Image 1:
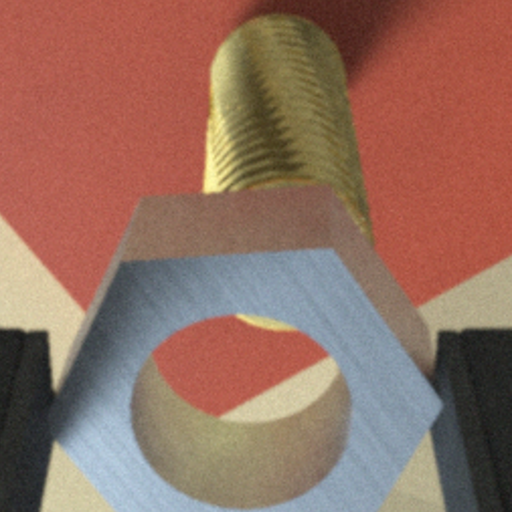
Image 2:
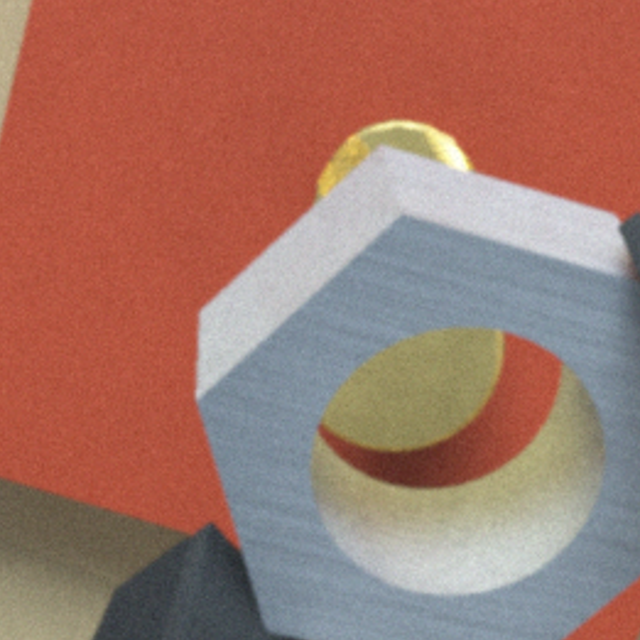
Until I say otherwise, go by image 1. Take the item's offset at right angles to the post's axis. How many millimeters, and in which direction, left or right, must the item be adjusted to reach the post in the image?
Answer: 5 mm, right

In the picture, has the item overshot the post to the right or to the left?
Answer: It has overshot to the left.

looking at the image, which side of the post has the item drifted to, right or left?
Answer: left

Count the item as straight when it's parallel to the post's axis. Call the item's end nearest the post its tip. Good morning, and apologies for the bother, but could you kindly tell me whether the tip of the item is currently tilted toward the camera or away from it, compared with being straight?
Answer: Away

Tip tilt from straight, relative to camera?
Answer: 7° away from the camera.

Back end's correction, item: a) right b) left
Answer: a

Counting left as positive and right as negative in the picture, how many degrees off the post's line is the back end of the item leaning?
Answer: 2°
